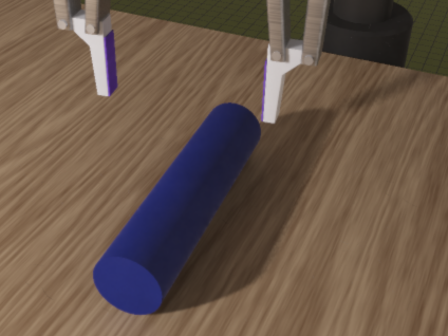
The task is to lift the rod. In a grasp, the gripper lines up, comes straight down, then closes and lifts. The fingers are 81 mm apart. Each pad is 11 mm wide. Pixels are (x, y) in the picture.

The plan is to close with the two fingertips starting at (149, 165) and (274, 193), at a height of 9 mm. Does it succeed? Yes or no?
Yes
